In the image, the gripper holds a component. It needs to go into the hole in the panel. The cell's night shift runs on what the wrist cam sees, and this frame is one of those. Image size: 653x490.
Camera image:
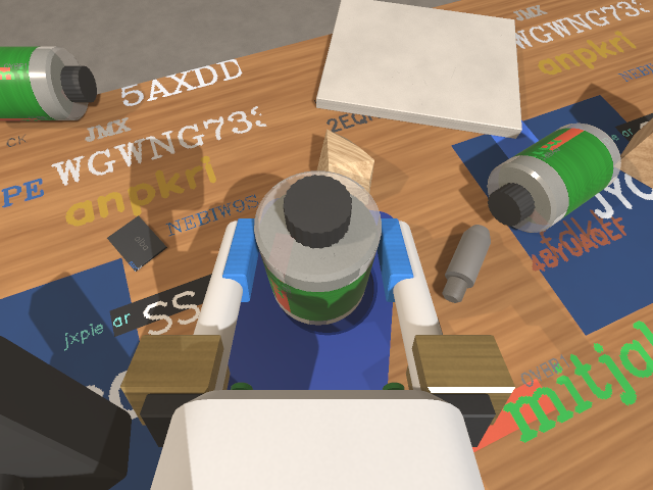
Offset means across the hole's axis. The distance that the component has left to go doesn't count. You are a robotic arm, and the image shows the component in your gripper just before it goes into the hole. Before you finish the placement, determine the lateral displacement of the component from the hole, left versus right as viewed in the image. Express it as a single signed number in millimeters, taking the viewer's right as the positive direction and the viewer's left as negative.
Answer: -4.5 mm

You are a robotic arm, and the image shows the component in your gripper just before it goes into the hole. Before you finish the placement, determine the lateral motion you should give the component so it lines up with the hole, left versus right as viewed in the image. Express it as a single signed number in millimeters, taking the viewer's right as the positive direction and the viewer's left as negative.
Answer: +4.5 mm

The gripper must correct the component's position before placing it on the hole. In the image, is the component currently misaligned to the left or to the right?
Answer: To the left

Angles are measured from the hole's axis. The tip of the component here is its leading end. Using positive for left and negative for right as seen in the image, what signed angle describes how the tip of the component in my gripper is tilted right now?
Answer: -2°

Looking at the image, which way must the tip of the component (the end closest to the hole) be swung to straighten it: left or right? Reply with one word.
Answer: left

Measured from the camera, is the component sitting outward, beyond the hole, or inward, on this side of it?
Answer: Inward

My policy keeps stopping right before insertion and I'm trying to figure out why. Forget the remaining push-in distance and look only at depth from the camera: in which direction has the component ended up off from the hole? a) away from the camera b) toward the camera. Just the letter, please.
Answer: b

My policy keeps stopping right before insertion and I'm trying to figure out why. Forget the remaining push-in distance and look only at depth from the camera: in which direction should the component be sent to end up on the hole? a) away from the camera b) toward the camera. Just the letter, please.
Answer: a
